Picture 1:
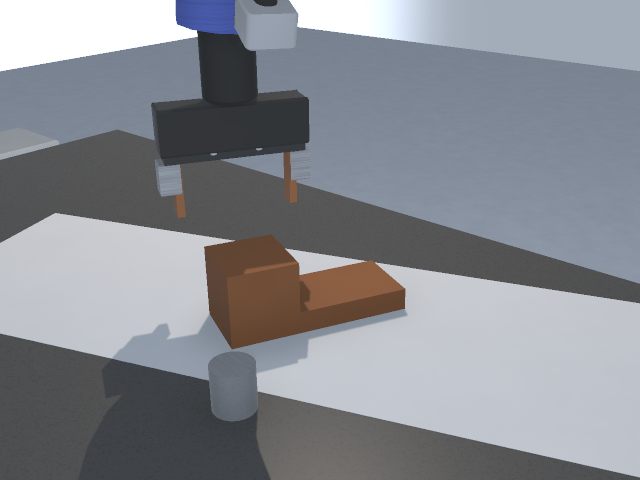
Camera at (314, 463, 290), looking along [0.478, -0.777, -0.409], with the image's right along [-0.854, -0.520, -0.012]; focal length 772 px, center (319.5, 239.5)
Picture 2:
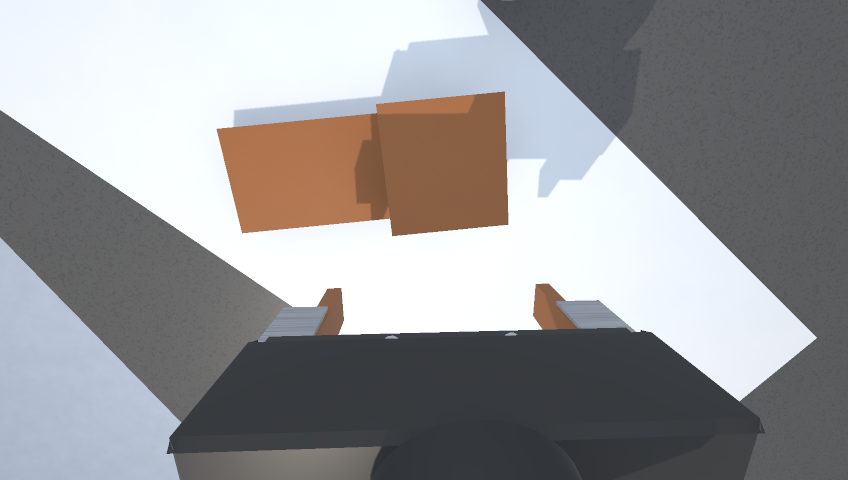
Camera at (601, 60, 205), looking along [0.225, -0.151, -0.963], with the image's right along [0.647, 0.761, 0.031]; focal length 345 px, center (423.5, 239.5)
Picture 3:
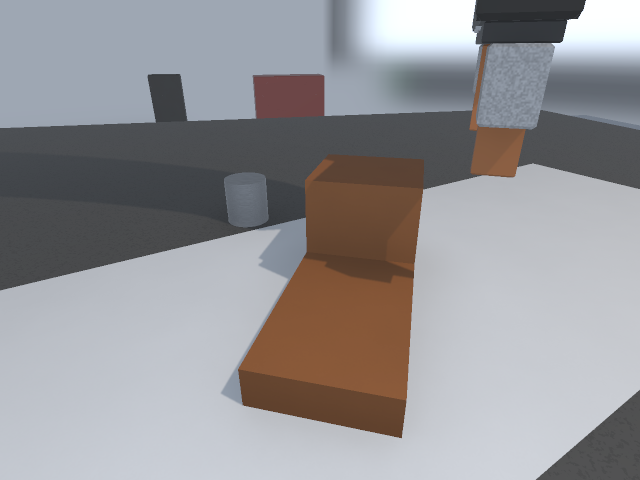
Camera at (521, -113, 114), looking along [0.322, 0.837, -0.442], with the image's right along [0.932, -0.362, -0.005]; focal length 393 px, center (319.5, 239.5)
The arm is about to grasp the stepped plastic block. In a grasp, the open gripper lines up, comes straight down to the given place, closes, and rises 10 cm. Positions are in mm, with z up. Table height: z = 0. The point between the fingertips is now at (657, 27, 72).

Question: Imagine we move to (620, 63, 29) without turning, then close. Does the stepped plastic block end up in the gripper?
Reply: Yes.

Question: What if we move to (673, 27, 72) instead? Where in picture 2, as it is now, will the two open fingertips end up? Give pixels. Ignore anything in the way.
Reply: (369, 329) and (555, 325)

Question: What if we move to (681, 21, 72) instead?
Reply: (372, 349) and (554, 344)

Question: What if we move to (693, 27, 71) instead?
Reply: (400, 358) and (579, 354)

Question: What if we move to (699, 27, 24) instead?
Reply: (409, 316) and (547, 313)
